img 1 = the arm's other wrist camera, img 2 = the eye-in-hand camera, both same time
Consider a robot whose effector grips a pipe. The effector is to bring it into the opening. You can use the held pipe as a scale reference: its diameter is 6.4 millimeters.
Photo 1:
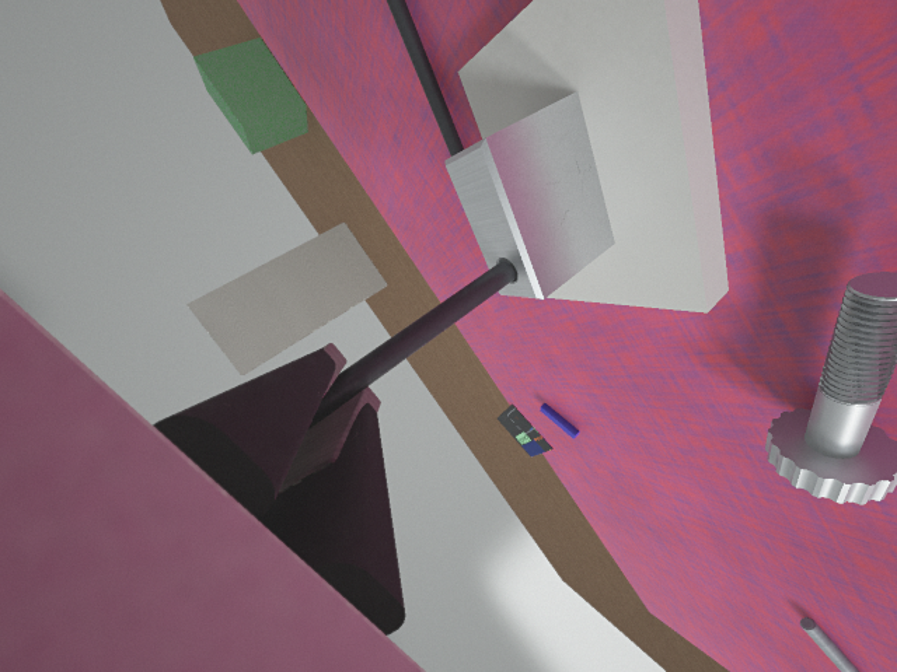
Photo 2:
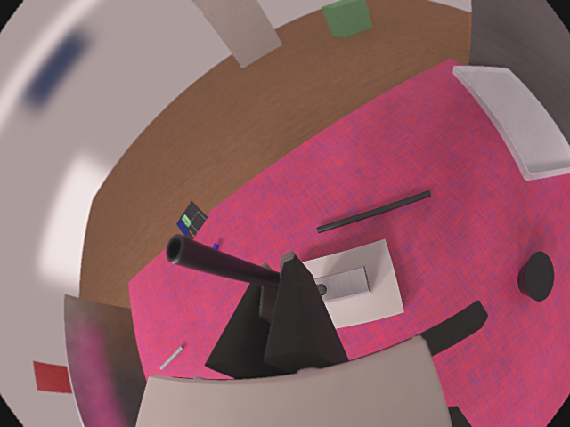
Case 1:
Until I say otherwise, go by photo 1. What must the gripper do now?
It's lined up and straight, so slide it straight in.

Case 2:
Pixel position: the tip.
(506, 271)

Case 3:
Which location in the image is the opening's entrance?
(506, 270)

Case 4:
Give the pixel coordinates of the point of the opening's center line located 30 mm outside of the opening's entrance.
(424, 329)

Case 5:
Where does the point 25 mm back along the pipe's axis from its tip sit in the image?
(439, 319)

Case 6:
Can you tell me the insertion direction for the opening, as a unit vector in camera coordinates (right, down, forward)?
[0.76, -0.56, 0.33]

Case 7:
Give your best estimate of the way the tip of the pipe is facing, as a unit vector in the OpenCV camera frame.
[0.76, -0.56, 0.33]

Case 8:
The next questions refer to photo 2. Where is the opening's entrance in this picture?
(320, 289)

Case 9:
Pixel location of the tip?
(320, 290)

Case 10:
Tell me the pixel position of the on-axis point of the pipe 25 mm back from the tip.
(310, 287)

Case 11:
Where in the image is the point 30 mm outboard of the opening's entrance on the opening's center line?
(307, 286)

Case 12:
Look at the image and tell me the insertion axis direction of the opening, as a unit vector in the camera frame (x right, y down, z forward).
[0.40, 0.39, 0.83]

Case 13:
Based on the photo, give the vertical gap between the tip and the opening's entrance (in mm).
0.2

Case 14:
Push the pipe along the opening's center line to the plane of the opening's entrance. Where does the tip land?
(320, 290)

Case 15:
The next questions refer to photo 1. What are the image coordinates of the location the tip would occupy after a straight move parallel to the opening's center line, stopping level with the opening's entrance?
(507, 270)
